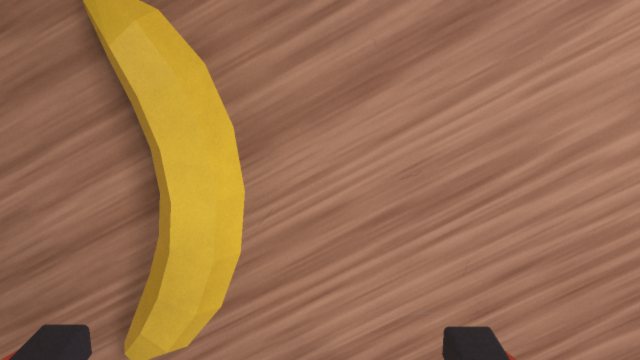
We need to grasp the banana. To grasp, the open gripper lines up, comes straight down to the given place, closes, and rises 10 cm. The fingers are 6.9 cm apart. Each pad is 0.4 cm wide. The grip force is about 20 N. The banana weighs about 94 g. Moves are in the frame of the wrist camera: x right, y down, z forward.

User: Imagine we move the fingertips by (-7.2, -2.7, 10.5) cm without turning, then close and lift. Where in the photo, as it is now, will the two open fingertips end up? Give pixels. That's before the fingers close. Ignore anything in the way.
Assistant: (25, 192) and (199, 193)

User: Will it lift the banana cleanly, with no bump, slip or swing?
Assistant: No.
